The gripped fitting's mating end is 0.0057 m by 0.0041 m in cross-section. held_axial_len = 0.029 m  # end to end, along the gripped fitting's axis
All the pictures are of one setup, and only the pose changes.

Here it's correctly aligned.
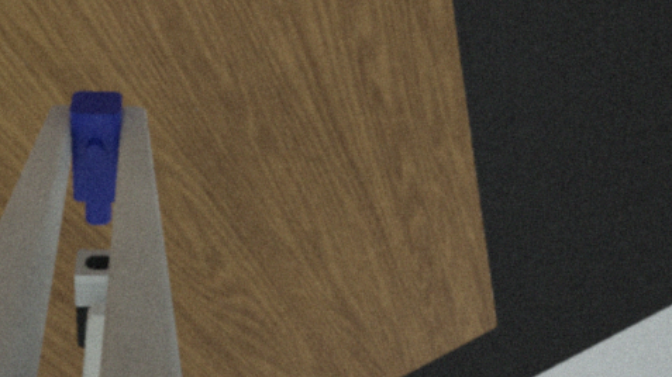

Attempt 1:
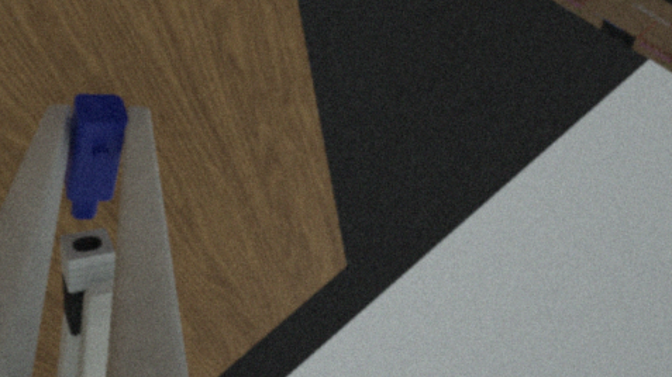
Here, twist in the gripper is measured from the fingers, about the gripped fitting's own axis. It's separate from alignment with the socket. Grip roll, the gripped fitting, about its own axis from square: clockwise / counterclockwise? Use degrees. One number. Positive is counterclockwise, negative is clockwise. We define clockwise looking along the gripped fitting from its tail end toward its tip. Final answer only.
12.0
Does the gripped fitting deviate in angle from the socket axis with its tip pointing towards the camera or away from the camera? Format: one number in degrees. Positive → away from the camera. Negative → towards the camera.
7.6
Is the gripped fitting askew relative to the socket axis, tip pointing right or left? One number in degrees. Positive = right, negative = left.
-8.1
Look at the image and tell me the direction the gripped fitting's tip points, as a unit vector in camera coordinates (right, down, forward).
[-0.21, 0.78, 0.59]

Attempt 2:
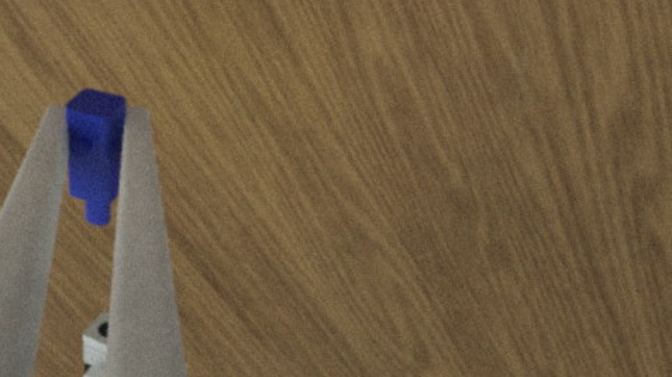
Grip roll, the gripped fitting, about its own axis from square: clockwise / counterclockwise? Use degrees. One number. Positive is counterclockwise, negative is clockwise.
-24.4
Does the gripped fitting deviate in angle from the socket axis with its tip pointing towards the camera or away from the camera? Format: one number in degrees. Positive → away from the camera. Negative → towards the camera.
0.0
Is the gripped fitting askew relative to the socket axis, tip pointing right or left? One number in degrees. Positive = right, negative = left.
0.0
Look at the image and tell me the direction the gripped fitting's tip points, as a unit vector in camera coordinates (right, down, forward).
[-0.05, 0.86, 0.51]

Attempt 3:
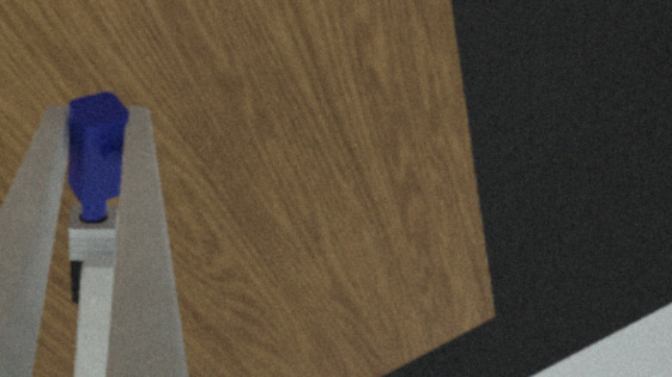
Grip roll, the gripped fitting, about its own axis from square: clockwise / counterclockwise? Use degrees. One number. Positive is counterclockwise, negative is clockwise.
28.9
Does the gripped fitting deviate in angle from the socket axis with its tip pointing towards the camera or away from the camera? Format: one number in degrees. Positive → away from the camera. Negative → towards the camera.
7.1
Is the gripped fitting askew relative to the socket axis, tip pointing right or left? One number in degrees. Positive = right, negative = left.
-2.9
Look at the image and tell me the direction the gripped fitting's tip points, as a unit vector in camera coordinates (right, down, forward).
[-0.12, 0.79, 0.60]

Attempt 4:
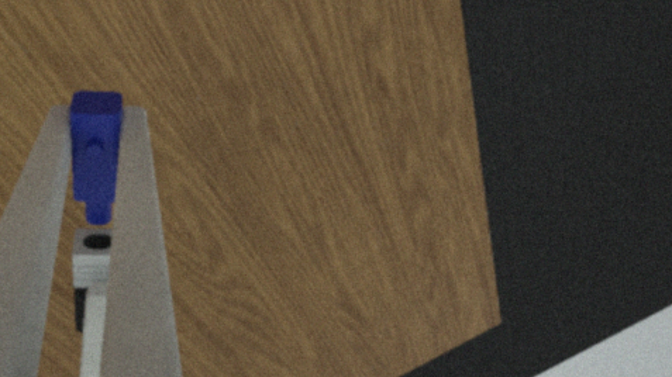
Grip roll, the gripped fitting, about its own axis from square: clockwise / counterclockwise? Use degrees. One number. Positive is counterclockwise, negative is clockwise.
-0.7
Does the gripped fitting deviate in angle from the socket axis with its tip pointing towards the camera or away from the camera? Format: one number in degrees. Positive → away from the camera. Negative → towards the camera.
0.0
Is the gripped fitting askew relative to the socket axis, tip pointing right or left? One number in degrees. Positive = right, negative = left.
0.0
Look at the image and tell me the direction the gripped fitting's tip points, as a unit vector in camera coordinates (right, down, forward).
[-0.05, 0.86, 0.51]

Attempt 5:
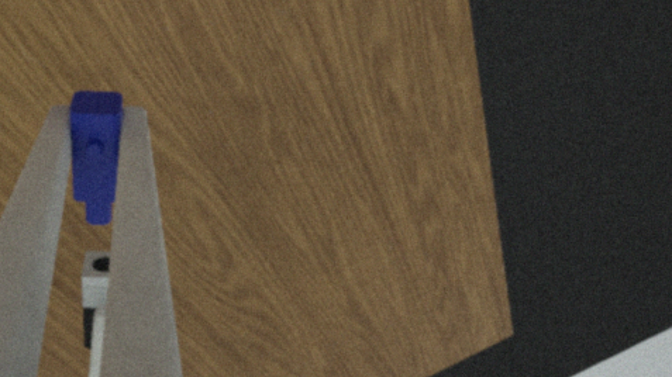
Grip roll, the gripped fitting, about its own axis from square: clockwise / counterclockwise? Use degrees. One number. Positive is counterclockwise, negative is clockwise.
-1.6
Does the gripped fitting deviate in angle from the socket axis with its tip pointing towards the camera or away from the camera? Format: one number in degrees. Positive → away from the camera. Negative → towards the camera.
0.0
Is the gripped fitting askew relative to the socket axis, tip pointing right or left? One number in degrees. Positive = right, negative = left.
0.0
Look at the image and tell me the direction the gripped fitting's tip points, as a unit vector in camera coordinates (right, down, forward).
[-0.05, 0.86, 0.51]

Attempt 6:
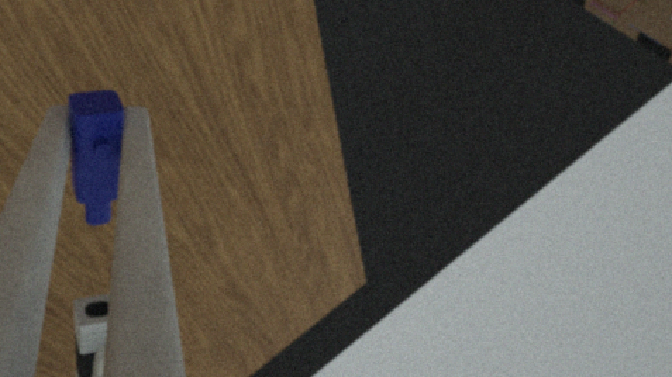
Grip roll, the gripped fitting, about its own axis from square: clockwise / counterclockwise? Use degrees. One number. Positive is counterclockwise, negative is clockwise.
14.4
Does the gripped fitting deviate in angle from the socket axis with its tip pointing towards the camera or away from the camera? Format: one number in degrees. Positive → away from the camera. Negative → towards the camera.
-0.1
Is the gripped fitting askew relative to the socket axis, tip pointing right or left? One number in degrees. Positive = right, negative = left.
0.1
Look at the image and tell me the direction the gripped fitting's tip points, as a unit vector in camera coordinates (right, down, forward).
[-0.05, 0.86, 0.51]

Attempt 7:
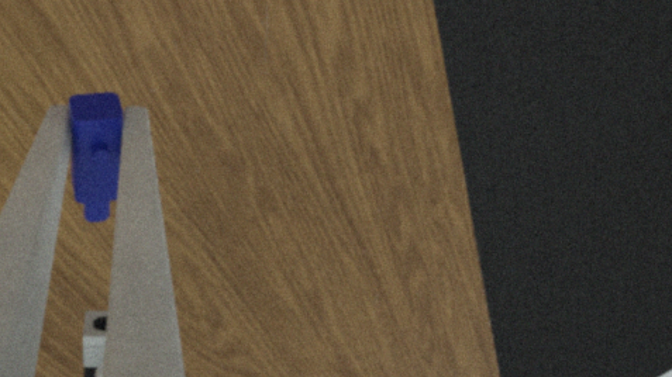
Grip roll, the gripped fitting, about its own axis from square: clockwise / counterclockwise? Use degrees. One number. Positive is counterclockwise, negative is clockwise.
11.6
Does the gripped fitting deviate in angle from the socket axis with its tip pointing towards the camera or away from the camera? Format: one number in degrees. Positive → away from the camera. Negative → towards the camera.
9.0
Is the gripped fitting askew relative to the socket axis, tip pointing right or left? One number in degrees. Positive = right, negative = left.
-0.3
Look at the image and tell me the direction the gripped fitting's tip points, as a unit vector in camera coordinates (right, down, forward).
[-0.07, 0.81, 0.58]
